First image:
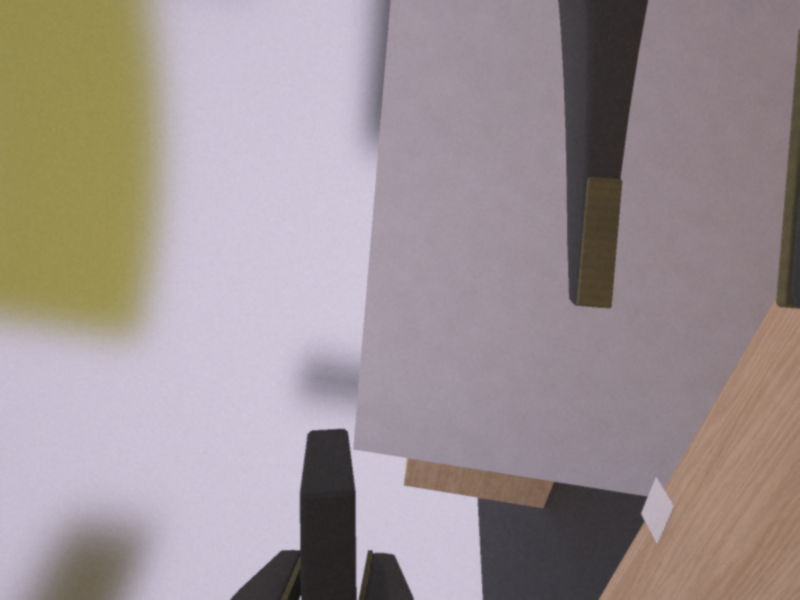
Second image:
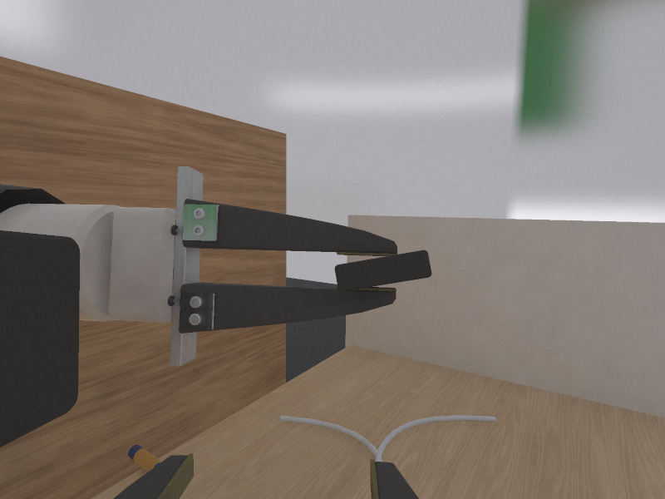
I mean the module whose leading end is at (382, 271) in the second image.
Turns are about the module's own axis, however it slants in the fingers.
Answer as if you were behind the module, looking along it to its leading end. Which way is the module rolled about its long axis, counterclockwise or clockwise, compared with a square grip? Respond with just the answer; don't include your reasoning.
Clockwise
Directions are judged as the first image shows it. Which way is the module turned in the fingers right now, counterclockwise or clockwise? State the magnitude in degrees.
11° counterclockwise
